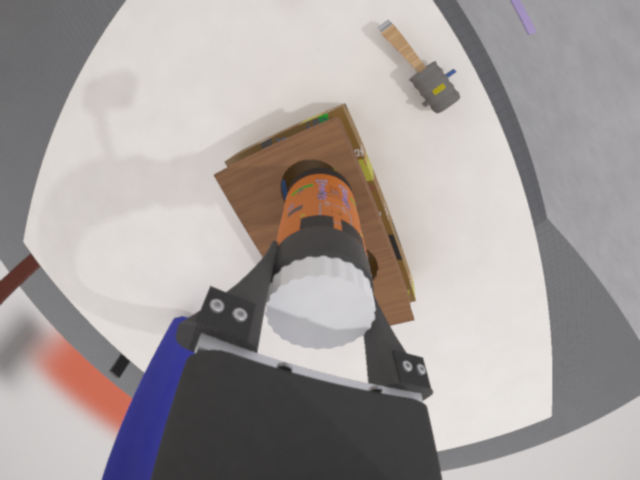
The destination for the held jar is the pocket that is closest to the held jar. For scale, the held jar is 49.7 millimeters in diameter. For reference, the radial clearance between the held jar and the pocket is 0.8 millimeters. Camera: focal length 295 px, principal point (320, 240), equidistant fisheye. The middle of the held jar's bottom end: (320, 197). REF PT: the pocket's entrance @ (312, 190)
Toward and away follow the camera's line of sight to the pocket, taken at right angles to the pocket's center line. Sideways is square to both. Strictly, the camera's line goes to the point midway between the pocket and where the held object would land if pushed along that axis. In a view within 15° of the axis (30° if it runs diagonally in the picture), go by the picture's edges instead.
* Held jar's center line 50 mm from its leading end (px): (320, 231)
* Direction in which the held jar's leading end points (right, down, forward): [0.00, -0.54, 0.84]
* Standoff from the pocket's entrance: 3.8 mm
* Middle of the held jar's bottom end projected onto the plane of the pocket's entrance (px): (320, 195)
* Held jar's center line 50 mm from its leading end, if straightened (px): (307, 229)

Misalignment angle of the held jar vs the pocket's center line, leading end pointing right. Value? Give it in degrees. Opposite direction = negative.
-9

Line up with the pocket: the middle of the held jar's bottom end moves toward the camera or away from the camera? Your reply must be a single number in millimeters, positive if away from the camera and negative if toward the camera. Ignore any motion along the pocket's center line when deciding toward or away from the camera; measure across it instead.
-0.5
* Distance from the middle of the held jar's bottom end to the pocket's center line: 7.6 mm
